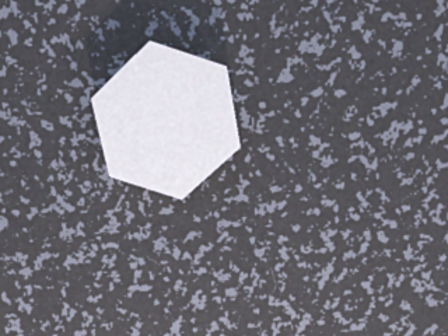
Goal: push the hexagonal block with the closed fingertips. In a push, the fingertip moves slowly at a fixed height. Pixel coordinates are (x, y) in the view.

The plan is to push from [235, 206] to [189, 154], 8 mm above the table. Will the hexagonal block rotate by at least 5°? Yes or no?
No
